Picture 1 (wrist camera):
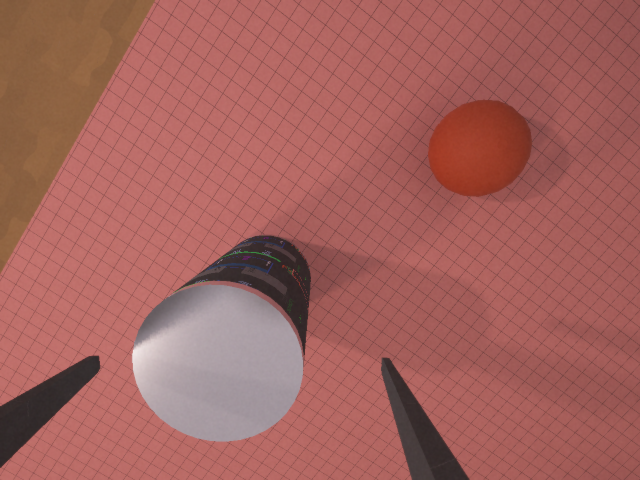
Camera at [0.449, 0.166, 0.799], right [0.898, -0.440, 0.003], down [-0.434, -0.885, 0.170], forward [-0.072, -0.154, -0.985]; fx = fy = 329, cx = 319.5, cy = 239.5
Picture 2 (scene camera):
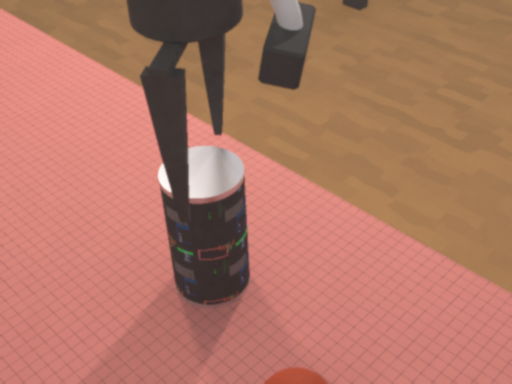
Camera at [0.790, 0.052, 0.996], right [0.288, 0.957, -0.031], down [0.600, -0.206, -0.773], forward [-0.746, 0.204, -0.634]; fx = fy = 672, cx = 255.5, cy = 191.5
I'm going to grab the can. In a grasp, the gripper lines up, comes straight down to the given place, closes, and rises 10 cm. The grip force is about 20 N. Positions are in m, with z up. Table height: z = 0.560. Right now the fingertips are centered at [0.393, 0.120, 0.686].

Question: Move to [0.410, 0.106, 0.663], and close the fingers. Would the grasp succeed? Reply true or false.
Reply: false

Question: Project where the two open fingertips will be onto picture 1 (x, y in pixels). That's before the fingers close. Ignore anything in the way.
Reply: [182, 343] and [418, 345]
